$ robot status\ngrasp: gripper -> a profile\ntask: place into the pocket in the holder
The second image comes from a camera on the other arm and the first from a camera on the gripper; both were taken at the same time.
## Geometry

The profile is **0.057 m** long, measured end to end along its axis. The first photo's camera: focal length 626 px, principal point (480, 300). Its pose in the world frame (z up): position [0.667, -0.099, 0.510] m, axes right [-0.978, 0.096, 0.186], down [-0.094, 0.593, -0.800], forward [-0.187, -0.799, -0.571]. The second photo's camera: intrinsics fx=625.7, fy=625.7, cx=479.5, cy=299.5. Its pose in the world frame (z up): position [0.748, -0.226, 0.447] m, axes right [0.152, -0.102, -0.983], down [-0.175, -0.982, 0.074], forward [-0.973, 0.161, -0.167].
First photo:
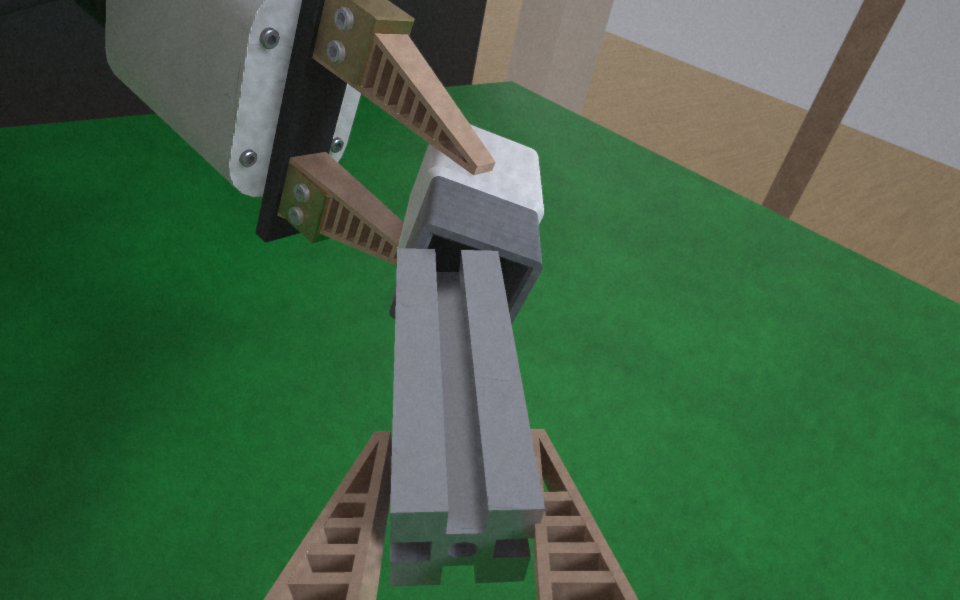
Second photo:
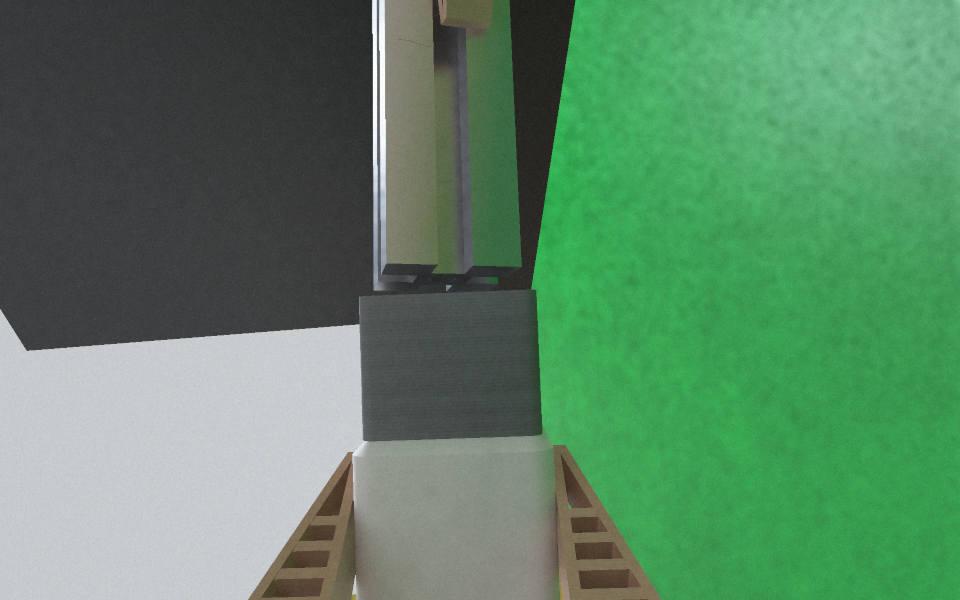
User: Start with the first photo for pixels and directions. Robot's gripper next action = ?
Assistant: Swing the profile's rear end 7 deg left, pivoting on its tip. Roll it 16 deg clockwise, as seen from its rear end. Shift the profile 3.9 mm right and 2.3 mm away from the camera. Then slide it straight in.

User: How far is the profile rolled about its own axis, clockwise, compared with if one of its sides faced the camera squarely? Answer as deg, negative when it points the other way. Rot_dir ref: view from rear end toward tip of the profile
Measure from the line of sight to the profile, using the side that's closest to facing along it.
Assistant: 6

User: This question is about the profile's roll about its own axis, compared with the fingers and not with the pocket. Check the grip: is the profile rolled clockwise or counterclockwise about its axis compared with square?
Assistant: clockwise

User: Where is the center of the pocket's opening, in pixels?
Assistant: (463, 291)

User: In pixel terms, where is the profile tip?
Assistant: (445, 288)

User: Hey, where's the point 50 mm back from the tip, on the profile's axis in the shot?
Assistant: (459, 503)

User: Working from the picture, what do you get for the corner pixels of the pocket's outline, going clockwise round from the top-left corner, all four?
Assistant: (432, 236), (528, 269), (490, 339), (401, 311)

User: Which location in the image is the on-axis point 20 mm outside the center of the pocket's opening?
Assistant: (458, 355)

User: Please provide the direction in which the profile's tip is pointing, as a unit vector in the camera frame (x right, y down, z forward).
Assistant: [-0.08, -0.65, 0.76]

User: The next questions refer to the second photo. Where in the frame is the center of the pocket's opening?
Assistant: (452, 297)

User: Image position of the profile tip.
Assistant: (442, 279)

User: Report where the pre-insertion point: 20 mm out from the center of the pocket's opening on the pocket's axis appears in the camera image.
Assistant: (448, 179)

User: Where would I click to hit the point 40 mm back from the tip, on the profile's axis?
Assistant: (437, 50)

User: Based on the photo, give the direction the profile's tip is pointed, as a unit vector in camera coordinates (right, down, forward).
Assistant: [0.03, 0.98, -0.17]

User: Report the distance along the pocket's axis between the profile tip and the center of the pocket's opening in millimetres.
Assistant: 2.7 mm

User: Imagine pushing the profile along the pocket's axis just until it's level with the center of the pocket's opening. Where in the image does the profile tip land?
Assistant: (443, 296)

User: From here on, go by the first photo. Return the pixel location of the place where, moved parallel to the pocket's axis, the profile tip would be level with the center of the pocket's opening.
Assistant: (446, 280)
